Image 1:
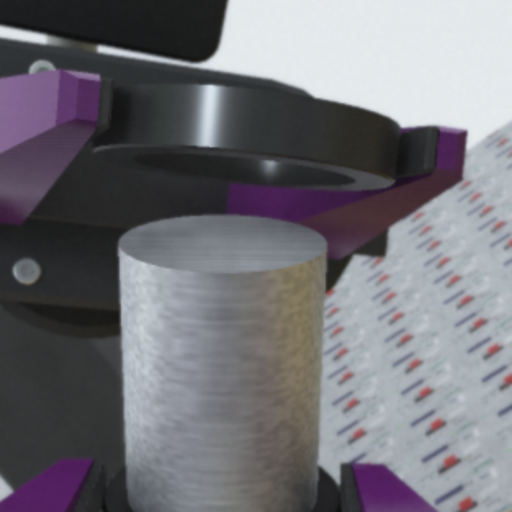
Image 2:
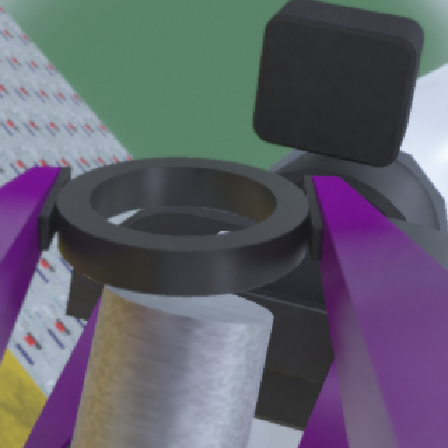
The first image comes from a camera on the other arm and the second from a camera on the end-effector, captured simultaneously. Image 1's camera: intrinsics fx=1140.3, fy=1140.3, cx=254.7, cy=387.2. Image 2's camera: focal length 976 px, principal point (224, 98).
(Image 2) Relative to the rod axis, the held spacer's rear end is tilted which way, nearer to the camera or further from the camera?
Nearer
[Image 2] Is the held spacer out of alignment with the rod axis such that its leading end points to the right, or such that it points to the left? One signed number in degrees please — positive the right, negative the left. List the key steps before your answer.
Leading end at (182, 240)
10 mm back along its center line: (184, 174)
If it were straight, that would be at (196, 172)
The difference has a component of 11.0 px to the left
At about 7.02 px/mm, that's 11.0 / 7.02 = 1.6 mm
Its rear end leans asin(1.6 / 10) = 9° that way, so its leading end points to the right
=> 9
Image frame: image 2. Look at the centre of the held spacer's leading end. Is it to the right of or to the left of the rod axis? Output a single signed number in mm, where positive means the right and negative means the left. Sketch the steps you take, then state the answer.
Leading end at (182, 240), rod at (189, 298)
Gap along the axis ≈ 8.2 mm
Pushed straight on, it lands at (171, 296)
Its miss has a component of 18.4 px to the left
Scale that way ≈ 6.94 px/mm
Offset = 18.4 / 6.94 = 2.7 mm
=> -2.7
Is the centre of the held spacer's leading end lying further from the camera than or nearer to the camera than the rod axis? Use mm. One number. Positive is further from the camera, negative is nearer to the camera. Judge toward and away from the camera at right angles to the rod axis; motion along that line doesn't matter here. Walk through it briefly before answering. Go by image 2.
Image 2: leading end at (182, 240), rod at (189, 298)
Image 1: leading end at (243, 170), rod at (223, 241)
Let g be the gap along the axis, d the offset away from image 2's camera, and s the offset to the right in image 2
s ≈ -2.6 mm
In image 2 it looks 7.9 mm out along the axis: 0.98 g + 0.19 d = 7.9
In image 1 it looks 8.3 mm out along the axis: 0.96 g - 0.27 d - 0.06 s = 8.3
Solving: g = 8.2 mm, d = -0.9 mm
=> -0.9
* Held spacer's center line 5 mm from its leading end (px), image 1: (247, 127)
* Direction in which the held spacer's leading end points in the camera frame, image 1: [-0.10, 0.99, 0.08]
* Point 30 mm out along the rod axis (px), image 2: (230, 95)
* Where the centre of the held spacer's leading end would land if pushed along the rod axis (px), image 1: (242, 238)
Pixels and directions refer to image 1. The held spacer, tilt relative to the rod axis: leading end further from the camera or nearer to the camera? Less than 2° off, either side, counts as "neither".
Nearer
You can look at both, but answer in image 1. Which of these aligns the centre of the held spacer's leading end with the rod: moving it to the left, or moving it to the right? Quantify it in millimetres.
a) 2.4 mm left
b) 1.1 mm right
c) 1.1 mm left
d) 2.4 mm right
a
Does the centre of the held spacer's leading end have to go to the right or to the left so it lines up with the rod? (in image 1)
Left
